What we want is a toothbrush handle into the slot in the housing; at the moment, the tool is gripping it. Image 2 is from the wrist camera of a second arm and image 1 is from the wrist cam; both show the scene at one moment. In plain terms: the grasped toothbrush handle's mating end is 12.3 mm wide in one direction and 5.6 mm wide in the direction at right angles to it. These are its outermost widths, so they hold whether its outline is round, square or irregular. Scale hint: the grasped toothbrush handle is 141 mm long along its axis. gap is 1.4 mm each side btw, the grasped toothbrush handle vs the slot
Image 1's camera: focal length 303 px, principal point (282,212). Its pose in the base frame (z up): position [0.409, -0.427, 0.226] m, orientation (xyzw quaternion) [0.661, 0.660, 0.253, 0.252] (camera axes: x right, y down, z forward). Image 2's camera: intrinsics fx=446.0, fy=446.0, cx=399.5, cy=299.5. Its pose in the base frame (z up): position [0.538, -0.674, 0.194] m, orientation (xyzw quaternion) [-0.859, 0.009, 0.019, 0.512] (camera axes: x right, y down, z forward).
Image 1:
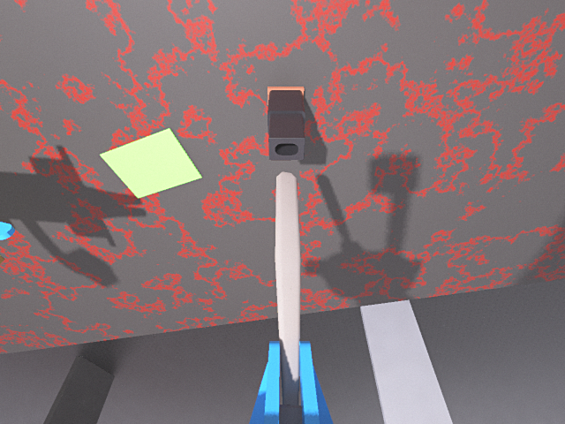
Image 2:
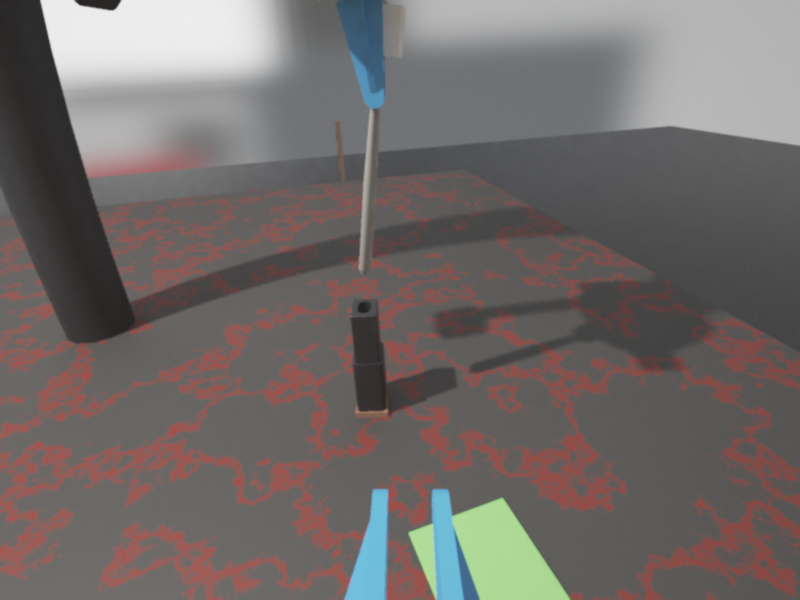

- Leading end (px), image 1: (286,174)
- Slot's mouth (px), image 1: (286,149)
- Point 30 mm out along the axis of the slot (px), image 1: (287,176)
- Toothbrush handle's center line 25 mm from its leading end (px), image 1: (287,206)
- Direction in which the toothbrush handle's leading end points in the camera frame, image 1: [0.00, -0.76, 0.65]
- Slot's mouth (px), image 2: (364,307)
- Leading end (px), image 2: (364,272)
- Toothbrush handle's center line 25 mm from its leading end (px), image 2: (367,234)
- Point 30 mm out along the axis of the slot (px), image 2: (360,264)
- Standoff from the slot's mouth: 24.4 mm
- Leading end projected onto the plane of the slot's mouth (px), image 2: (367,307)
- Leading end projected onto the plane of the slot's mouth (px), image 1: (286,152)
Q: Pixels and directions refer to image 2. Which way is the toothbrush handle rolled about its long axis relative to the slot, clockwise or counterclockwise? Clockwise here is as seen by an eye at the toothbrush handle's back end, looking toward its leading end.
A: Clockwise
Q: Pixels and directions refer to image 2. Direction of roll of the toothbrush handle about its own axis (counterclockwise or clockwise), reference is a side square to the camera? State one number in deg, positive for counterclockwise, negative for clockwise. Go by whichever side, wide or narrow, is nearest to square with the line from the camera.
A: -16
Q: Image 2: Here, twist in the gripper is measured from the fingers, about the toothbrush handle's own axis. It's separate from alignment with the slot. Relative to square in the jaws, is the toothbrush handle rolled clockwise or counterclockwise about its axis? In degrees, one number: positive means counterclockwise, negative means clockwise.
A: -13
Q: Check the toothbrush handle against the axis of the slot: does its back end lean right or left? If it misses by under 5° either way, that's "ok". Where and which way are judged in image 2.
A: Right
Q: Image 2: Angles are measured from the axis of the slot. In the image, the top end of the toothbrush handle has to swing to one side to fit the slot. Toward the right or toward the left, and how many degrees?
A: Toward the left, 8°
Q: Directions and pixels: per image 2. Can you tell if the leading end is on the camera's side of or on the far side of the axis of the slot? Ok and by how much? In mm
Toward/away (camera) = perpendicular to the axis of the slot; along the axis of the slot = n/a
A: 0.6 mm to the camera's side
